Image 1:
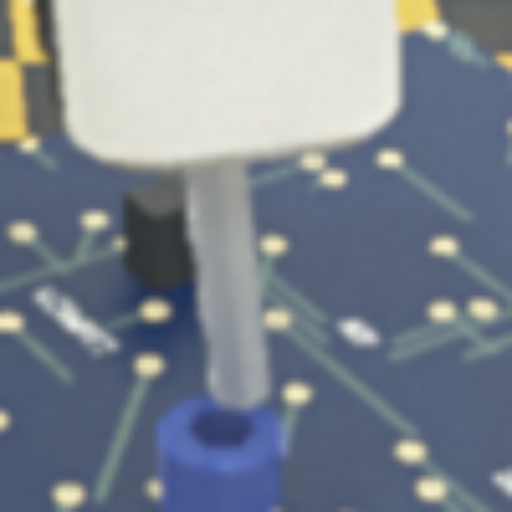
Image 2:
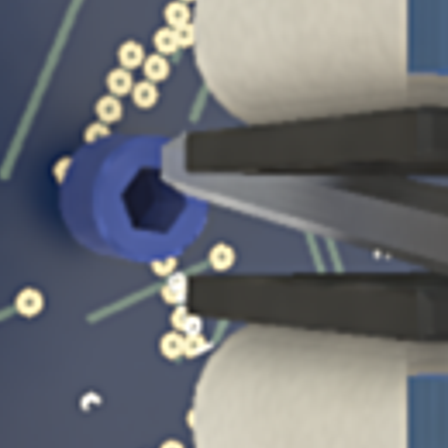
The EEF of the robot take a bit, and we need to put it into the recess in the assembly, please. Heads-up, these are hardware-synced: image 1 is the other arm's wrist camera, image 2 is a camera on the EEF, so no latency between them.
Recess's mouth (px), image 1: (221, 428)
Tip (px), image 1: (241, 393)
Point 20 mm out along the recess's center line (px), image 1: (227, 190)
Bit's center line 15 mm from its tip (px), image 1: (221, 227)
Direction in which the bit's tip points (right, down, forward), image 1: [0.01, 0.72, 0.69]
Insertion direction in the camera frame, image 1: [-0.09, 0.77, 0.63]
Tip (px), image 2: (186, 162)
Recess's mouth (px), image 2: (154, 199)
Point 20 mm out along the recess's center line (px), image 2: (293, 218)
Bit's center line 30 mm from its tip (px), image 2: (359, 207)
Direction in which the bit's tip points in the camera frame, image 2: [-0.44, -0.12, 0.89]
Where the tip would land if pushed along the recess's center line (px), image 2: (181, 161)
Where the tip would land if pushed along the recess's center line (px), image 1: (240, 403)

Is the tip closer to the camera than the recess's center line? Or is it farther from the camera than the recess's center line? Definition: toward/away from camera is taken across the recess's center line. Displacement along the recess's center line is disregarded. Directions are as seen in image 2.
Farther

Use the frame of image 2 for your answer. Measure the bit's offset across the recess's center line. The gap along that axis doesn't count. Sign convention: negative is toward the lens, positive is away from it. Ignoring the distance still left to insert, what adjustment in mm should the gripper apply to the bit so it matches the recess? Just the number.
-2

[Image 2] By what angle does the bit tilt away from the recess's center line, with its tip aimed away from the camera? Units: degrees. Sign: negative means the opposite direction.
7

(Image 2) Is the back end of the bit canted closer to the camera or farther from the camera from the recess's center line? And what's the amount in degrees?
Closer, 7°

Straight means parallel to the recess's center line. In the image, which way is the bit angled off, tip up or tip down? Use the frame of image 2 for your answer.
Tip up

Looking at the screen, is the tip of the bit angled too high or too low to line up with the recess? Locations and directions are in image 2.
Too high

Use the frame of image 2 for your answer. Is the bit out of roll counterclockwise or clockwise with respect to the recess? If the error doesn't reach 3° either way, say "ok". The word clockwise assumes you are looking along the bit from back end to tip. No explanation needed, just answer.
Clockwise

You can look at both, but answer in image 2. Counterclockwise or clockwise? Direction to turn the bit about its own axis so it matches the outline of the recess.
Counterclockwise
